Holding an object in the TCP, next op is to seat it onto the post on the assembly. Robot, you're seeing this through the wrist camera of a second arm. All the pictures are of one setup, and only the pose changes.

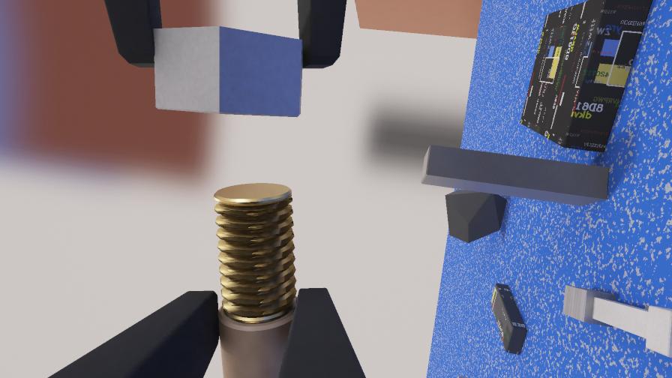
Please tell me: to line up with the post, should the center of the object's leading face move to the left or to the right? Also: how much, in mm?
2.5 mm right

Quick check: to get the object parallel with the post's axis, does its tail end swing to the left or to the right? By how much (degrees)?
4° left

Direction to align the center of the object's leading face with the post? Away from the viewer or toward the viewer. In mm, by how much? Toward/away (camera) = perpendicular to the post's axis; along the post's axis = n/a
4.0 mm toward

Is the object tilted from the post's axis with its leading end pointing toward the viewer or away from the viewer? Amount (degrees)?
0°
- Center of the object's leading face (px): [235, 112]
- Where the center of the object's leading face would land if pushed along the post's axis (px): [240, 187]

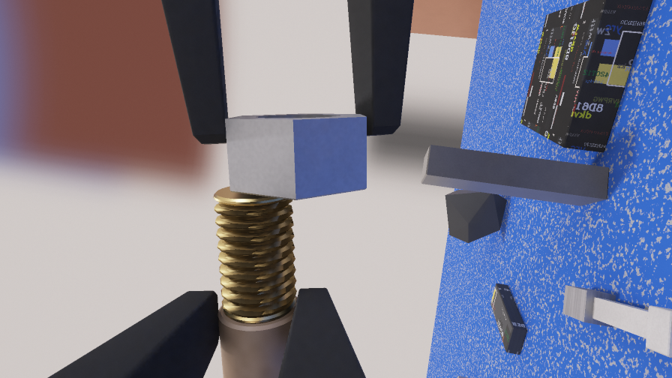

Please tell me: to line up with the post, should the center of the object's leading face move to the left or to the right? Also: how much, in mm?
9.7 mm left

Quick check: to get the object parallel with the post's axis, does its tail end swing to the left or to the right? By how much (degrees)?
0°

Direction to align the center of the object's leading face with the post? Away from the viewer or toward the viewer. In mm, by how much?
1.2 mm toward

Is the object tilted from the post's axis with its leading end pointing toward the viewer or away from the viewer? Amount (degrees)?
0°
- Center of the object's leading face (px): [301, 183]
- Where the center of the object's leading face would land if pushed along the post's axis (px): [301, 187]

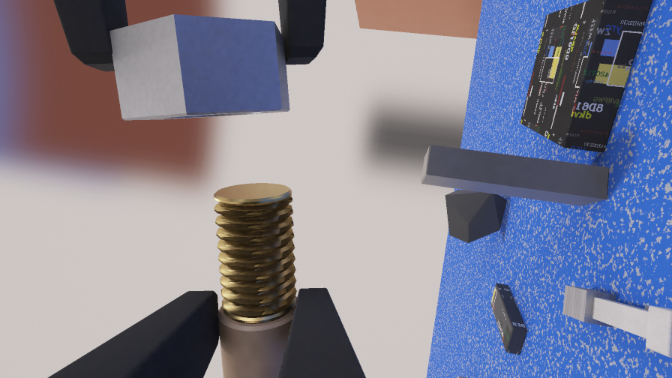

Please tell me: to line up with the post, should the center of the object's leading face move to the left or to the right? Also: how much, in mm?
6.1 mm right

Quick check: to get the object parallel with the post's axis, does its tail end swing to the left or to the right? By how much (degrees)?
2° right

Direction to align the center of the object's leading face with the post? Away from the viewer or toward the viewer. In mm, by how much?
3.9 mm away

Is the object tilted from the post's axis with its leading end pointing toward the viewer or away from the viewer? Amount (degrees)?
3° toward
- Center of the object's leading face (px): [214, 115]
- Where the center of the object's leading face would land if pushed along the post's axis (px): [221, 197]

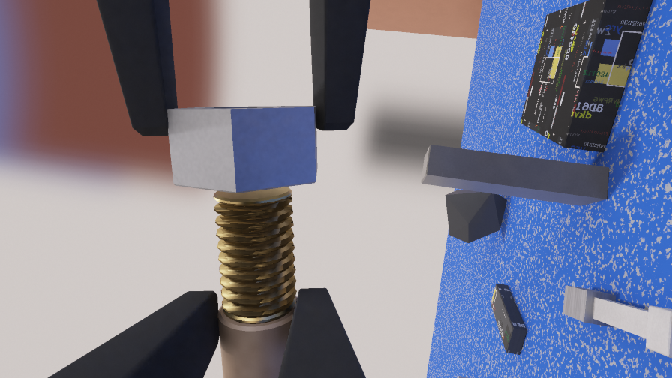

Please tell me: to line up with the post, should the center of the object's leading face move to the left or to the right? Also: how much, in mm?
0.0 mm

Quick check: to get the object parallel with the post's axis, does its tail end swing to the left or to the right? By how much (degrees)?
0°

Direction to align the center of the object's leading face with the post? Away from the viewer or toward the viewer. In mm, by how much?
0.0 mm

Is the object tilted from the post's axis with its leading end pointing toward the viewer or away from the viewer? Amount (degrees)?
0°
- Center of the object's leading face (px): [252, 176]
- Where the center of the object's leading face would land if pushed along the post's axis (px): [253, 190]
